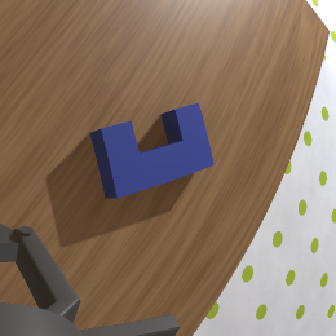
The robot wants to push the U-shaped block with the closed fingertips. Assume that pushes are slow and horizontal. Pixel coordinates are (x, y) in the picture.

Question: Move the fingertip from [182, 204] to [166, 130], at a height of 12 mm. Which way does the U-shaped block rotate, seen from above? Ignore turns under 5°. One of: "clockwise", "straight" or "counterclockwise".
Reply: counterclockwise
